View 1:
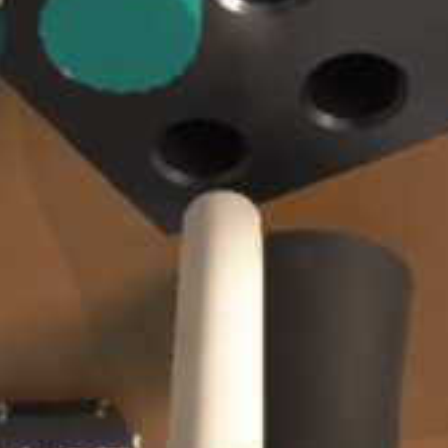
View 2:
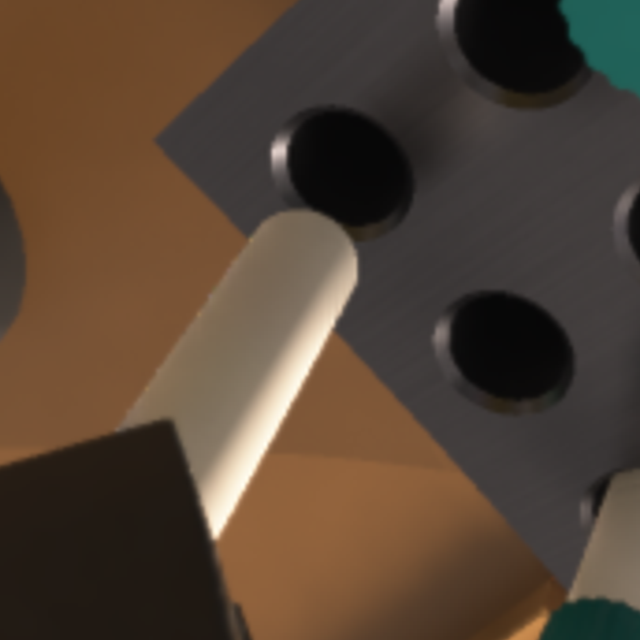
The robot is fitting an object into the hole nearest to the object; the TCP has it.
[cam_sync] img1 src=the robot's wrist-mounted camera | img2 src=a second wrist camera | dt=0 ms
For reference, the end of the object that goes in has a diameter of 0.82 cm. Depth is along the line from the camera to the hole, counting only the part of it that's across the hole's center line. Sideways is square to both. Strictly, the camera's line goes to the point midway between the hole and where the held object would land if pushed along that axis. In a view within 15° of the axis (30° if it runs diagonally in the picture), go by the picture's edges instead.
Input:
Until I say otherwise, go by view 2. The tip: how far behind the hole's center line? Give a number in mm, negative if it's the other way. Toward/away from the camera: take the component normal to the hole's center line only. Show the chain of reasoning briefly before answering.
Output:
View 2: tip at [307, 254], hole at [341, 174]
View 1: tip at [222, 215], hole at [201, 154]
Let g be the gap along the axis, d the offset away from view 2's camera, and s the offset to the right in view 2
s ≈ 1.7 mm
In view 2 it looks 6.2 mm out along the axis: 0.55 g + 0.83 d - 0.01 s = 6.2
In view 1 it looks 2.5 mm across the axis (right is positive): 0.7 d + 0.71 s = 2.5
Solving: g = 8.5 mm, d = 1.8 mm
So: 1.8
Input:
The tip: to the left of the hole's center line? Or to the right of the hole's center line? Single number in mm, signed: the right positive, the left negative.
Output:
1.7
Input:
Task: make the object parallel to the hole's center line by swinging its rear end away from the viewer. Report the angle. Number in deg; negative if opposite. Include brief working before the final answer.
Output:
If it were straight, the object would be seen about 37° from end-on
It's seen about 33° from end-on
Its rear end leans 37 - 33 = 4° toward the viewer, so its tip points away from the viewer
So: 4
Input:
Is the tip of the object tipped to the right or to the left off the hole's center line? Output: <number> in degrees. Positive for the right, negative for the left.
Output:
-3
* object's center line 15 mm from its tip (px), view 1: [218, 326]
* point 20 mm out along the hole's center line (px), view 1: [194, 302]
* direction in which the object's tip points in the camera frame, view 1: [0.03, -0.58, 0.82]
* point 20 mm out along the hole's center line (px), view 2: [237, 302]
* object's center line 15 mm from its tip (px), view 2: [241, 361]
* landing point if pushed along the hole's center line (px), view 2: [347, 203]
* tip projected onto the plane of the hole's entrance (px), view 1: [223, 156]
